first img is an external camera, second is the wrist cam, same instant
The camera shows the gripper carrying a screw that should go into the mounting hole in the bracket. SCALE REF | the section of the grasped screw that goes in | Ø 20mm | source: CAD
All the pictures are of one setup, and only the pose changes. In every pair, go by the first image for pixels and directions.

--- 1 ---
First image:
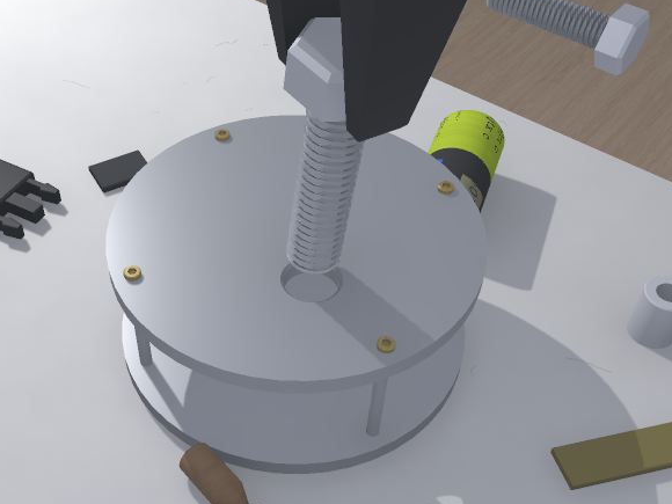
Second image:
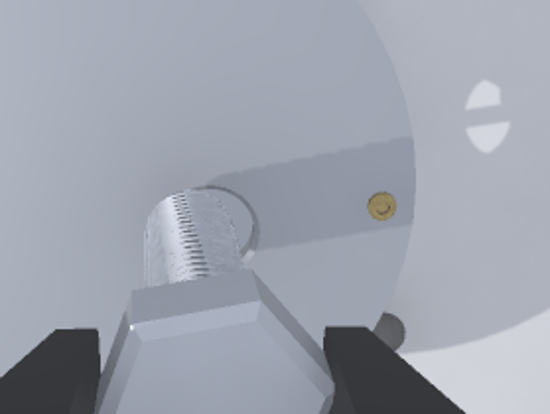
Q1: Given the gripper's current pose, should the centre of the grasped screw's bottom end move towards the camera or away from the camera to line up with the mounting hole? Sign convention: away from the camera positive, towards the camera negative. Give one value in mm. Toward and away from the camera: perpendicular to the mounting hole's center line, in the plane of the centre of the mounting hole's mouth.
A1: -5.4
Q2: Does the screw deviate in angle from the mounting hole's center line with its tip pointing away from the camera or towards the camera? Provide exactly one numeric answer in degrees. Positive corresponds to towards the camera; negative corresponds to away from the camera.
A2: -1
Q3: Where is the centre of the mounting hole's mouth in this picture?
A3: [311, 279]
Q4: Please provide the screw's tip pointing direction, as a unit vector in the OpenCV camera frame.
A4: [-0.07, 0.62, 0.78]

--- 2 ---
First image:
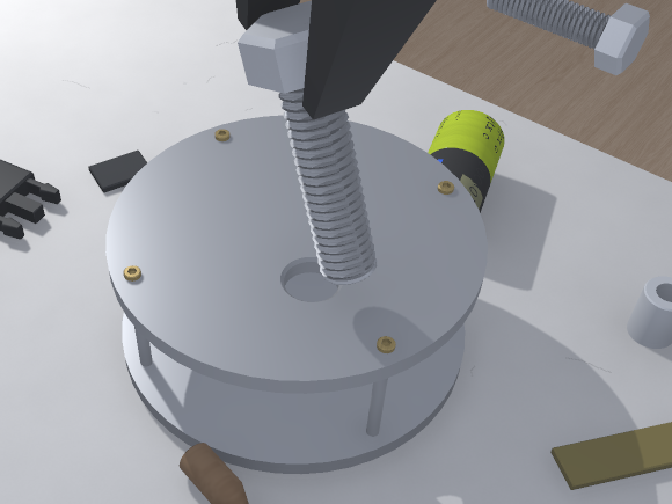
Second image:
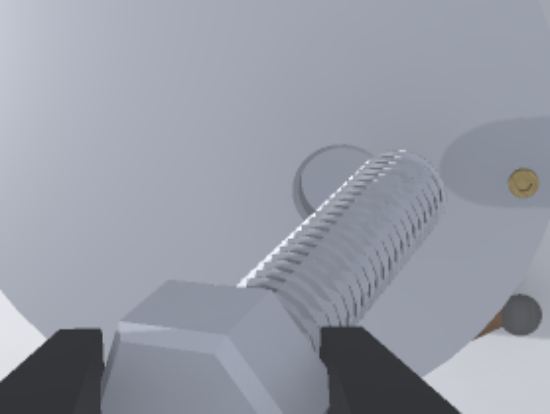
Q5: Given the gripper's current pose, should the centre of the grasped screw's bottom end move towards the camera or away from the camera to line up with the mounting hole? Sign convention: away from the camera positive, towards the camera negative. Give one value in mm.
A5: +7.4
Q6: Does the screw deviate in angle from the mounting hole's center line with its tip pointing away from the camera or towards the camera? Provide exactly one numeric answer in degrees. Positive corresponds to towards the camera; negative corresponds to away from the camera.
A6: +13
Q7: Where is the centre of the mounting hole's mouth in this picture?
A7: [311, 279]
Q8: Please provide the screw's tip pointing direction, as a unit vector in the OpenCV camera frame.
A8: [0.24, 0.79, 0.56]

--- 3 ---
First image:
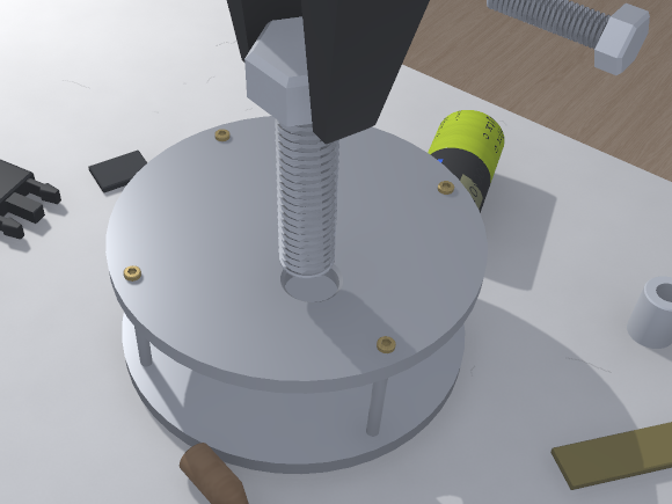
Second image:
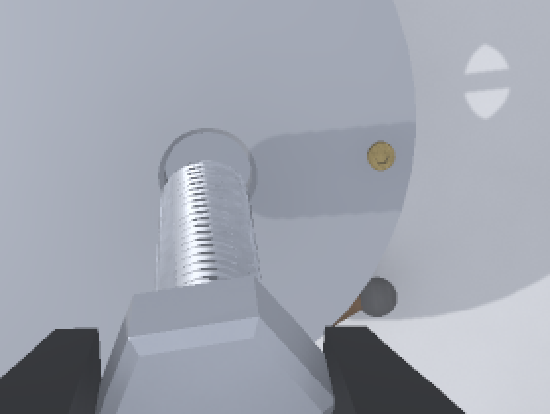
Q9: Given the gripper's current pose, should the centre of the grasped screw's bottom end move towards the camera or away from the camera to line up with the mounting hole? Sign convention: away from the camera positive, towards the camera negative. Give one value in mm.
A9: +0.8
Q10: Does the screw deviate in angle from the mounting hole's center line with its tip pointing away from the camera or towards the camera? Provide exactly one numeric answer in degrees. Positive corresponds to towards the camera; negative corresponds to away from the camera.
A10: -2
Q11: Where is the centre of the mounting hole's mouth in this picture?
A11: [311, 279]
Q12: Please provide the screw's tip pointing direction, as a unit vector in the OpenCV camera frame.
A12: [0.05, 0.62, 0.78]

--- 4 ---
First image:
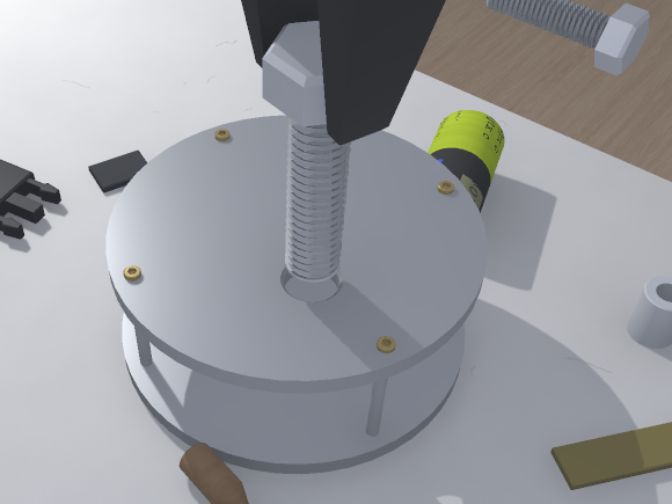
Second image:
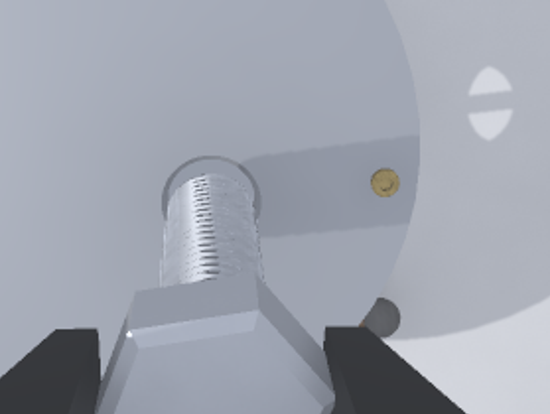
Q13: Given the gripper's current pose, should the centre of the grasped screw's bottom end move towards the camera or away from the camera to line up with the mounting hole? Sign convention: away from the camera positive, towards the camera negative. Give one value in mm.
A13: 0.0
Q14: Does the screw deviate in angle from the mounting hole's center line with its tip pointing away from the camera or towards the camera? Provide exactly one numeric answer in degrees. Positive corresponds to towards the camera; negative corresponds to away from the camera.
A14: 0
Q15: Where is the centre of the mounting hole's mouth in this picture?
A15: [311, 279]
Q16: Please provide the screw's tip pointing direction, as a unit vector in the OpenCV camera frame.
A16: [0.01, 0.65, 0.76]

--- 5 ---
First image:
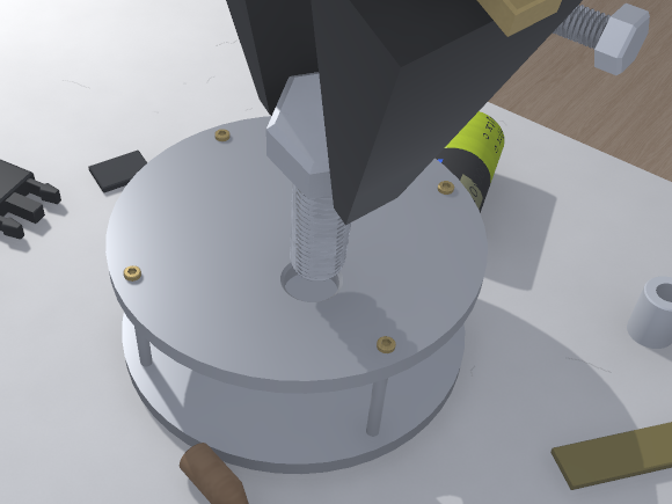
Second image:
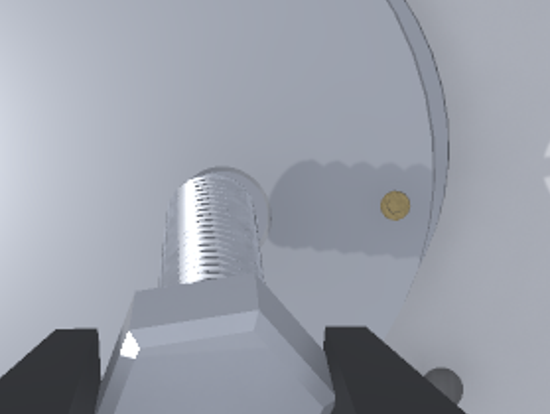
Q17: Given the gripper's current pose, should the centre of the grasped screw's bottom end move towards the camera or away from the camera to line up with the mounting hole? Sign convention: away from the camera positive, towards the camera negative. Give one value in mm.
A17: -1.0
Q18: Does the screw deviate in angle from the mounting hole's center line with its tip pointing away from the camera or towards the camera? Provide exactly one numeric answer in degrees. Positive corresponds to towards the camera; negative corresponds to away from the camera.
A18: -20
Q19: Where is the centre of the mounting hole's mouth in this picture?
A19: [311, 279]
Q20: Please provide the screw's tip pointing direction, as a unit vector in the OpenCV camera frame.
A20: [0.02, 0.35, 0.94]
